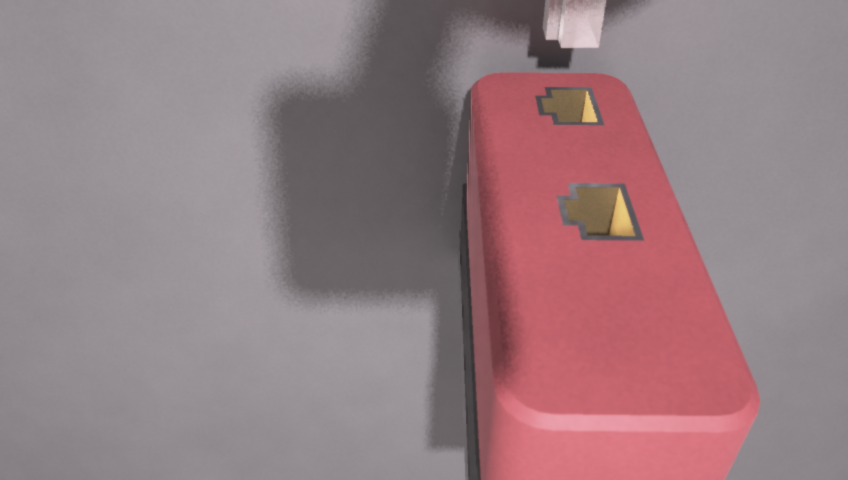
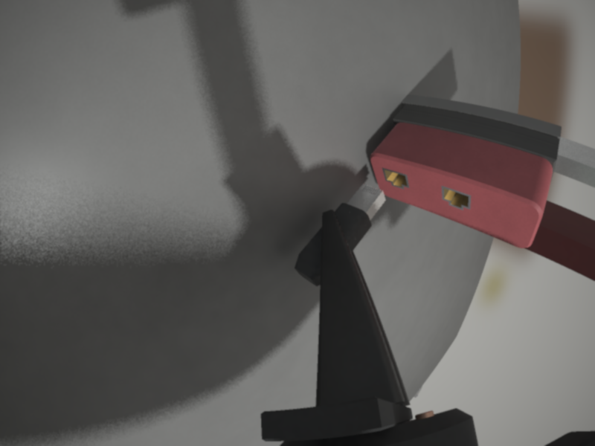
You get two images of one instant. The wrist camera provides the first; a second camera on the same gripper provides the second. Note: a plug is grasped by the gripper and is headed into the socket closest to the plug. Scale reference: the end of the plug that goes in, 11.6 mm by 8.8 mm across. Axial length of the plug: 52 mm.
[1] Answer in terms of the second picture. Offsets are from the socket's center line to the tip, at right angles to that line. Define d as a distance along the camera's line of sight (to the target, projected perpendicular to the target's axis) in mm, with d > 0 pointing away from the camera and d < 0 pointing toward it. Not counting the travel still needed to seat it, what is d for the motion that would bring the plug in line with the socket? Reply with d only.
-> -4

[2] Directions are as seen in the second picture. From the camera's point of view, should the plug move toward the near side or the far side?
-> Toward the near side.

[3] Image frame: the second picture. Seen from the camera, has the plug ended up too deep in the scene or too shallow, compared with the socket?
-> Too deep

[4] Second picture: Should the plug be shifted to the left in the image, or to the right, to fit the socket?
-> It should be shifted to the right.
